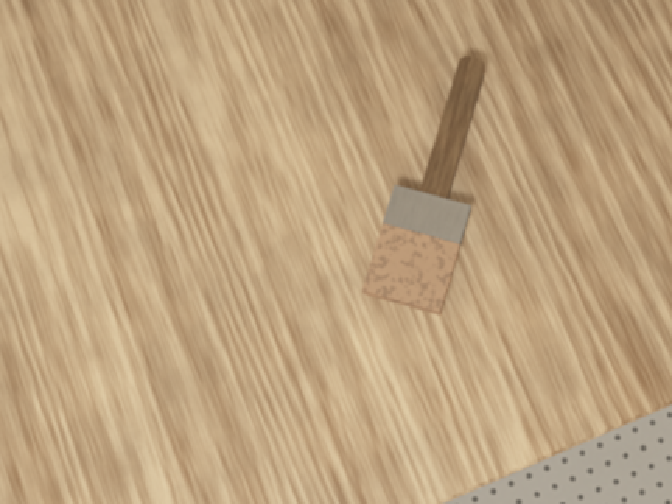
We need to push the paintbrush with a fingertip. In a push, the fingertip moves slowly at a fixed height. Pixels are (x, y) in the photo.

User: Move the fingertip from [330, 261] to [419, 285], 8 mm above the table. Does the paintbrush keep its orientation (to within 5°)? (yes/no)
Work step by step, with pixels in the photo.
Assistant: In the photo, it goes mostly right.
The center of mass is at [431, 204].
The push's line passes below the center of mass.
Pushing right, below the center of mass, turns it counterclockwise.
Answer: no
